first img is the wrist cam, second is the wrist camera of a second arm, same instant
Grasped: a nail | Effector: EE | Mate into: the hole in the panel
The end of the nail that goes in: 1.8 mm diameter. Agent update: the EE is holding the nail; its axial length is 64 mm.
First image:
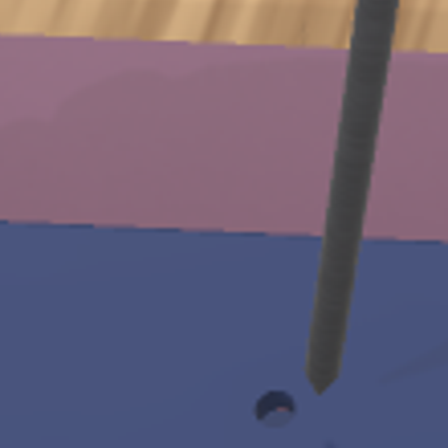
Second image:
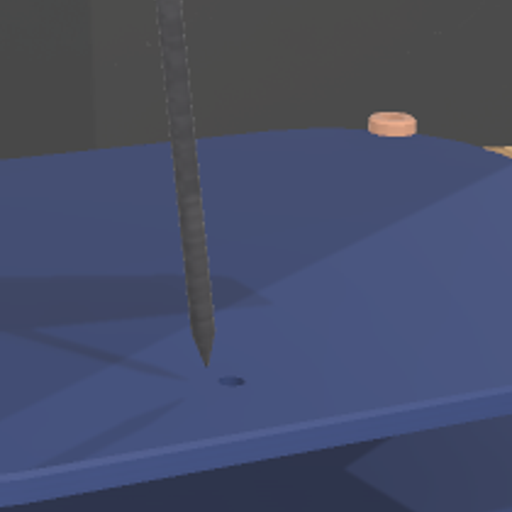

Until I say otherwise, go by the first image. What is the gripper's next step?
Swing the nail's back end 8° to the left and 2° further from the camera, pivoting on its lower end. Shift the nail 0.23 cm to the left. Then slide it straight in.
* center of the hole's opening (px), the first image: [275, 409]
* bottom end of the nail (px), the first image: [318, 393]
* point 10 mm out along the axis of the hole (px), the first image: [256, 321]
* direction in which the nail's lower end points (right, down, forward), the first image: [-0.08, 0.43, 0.90]
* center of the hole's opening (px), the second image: [231, 381]
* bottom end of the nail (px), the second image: [206, 365]
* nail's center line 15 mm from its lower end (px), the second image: [187, 181]
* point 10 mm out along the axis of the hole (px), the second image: [235, 256]
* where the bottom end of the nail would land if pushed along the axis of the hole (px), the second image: [206, 386]
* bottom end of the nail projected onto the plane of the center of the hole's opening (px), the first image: [321, 407]
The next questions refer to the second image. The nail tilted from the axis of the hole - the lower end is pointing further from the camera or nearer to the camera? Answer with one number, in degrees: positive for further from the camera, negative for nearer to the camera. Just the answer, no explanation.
5
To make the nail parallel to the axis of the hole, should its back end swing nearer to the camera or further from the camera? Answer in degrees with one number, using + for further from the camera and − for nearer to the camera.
5
